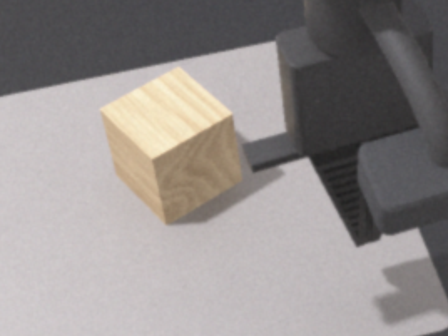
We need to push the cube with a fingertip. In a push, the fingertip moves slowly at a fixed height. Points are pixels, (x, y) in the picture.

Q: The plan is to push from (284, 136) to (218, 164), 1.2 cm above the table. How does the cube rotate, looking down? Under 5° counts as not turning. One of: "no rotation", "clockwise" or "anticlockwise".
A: clockwise

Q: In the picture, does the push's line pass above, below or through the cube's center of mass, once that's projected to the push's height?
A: Below it

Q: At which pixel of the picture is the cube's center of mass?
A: (172, 145)

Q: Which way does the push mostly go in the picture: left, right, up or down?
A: left
